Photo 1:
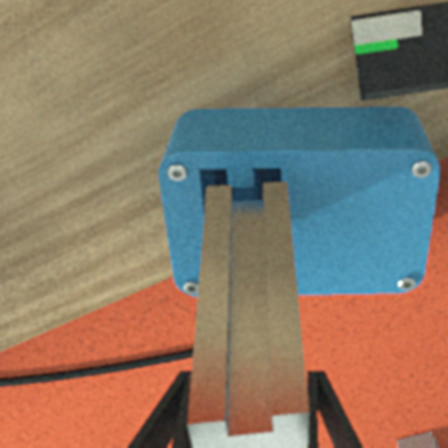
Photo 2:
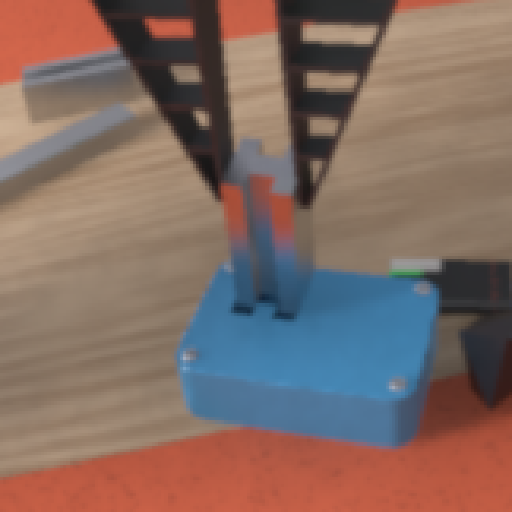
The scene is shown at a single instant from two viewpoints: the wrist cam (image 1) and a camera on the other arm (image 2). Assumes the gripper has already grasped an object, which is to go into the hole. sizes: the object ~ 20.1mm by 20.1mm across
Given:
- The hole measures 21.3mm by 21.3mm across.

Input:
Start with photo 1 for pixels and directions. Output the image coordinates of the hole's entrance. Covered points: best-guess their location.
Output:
[242, 200]

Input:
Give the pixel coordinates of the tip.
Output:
[249, 211]

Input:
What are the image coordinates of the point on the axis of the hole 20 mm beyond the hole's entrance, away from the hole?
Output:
[235, 258]

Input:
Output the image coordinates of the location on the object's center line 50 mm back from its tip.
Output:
[251, 432]

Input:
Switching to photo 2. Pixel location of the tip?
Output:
[276, 285]

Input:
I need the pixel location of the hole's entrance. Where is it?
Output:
[271, 294]

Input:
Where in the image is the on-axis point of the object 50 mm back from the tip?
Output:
[266, 169]

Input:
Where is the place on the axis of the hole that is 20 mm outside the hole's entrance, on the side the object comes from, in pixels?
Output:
[265, 246]

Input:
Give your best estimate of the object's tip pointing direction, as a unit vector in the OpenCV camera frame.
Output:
[-0.01, 0.67, 0.74]

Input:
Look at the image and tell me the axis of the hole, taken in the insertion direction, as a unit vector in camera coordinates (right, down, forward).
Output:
[0.03, 0.77, 0.63]

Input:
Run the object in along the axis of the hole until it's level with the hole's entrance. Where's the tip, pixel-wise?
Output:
[277, 295]

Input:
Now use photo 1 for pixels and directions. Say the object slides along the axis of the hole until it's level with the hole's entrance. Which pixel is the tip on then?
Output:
[250, 200]

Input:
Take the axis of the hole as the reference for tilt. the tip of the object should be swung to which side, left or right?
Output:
right

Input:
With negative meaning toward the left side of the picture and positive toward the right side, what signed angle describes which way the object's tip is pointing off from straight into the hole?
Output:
-5°

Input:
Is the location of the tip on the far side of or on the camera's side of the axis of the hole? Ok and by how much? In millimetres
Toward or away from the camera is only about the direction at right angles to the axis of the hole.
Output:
camera's side, 0.3 mm

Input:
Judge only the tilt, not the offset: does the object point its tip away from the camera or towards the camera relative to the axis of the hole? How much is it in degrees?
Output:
towards, 7°

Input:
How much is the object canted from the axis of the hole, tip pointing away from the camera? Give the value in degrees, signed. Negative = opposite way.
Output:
-7

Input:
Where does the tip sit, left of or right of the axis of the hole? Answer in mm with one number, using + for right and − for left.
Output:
+2.1

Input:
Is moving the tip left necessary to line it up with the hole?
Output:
yes
